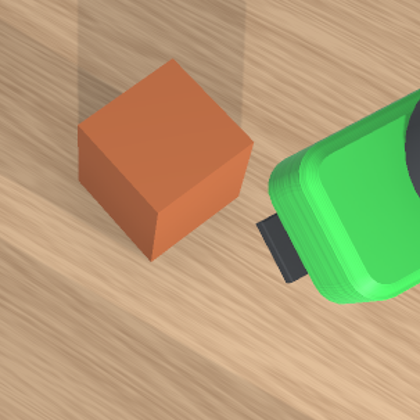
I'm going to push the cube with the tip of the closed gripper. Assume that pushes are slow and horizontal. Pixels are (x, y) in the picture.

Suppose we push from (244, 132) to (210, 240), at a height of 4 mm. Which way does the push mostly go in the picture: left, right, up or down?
down

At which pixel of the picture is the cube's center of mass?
(161, 162)

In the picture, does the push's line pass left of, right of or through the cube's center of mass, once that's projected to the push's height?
Right of it

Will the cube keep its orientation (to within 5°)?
No.
